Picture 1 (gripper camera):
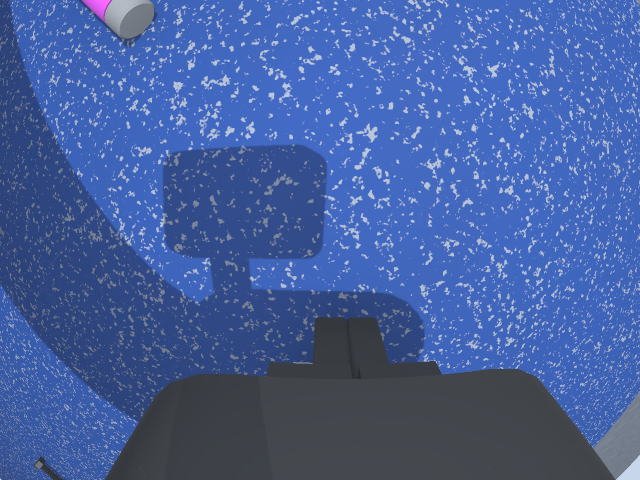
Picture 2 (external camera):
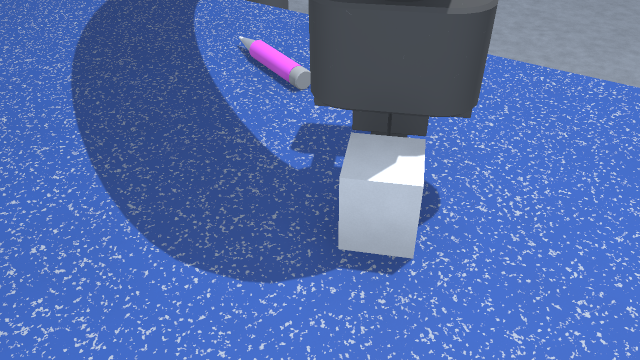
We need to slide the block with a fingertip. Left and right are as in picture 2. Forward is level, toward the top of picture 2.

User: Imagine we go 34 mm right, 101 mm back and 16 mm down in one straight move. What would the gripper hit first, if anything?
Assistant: The block
